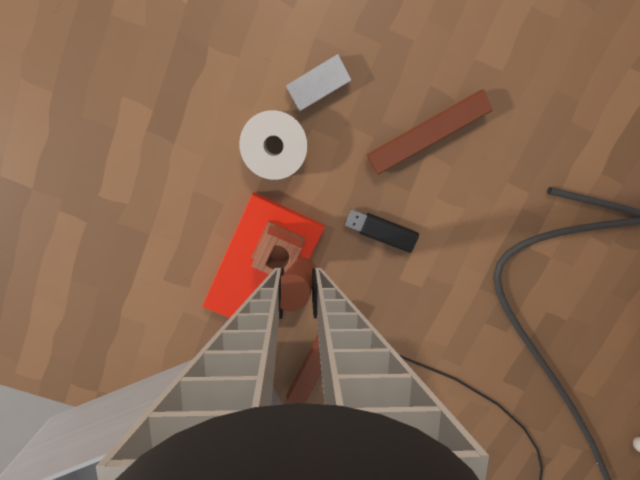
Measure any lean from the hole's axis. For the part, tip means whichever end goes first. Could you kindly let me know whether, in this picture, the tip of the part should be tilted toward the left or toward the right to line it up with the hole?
The tip should be tilted toward the left.
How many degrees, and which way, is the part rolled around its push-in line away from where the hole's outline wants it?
25° counterclockwise.
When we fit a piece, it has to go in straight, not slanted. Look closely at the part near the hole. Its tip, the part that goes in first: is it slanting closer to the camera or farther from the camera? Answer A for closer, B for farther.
B
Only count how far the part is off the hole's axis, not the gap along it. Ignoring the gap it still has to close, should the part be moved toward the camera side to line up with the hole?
Yes
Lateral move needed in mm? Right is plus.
-16.9 mm
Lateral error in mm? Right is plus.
16.9 mm
